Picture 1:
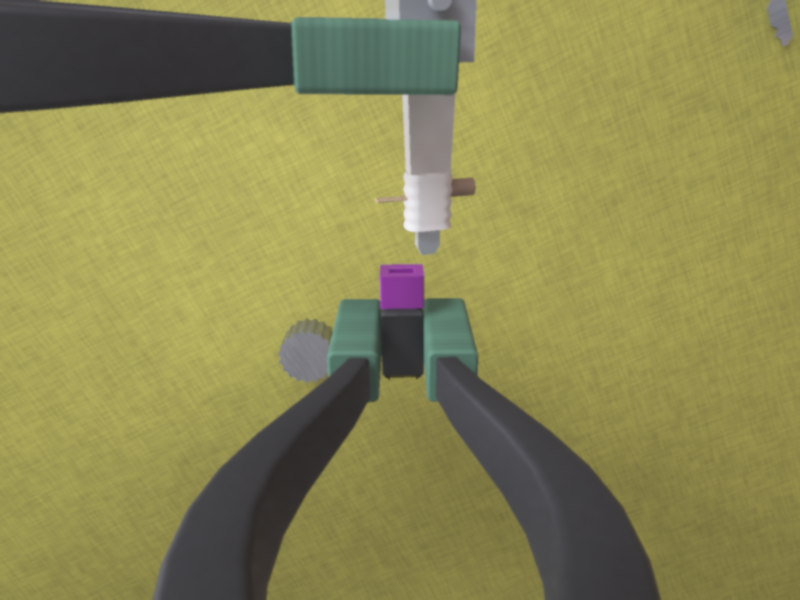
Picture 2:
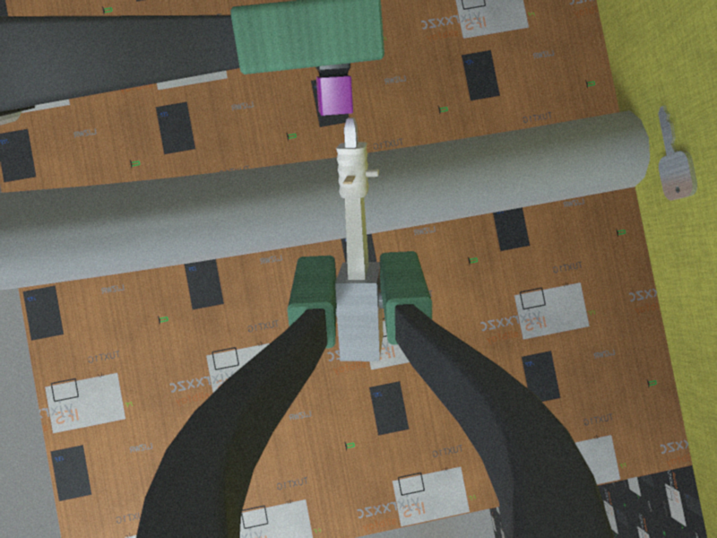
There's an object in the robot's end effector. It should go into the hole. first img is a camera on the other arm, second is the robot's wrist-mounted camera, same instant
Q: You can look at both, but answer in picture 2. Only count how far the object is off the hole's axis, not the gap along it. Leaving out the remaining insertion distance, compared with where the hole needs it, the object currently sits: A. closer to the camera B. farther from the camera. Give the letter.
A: B
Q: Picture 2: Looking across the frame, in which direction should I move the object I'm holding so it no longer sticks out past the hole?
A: To the left.
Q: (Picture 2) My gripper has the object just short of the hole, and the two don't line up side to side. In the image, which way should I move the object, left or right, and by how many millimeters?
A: Left, 3.1 mm
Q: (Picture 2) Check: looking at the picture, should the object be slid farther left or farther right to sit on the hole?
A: Farther left
